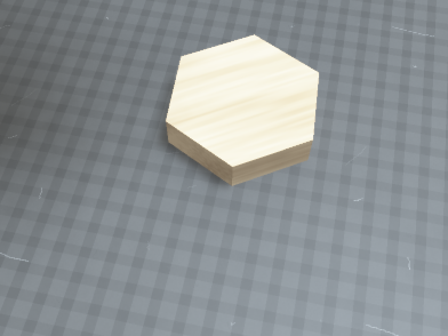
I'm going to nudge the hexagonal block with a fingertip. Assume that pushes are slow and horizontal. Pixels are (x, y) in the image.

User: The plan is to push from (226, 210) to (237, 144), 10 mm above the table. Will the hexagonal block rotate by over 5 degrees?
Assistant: No.
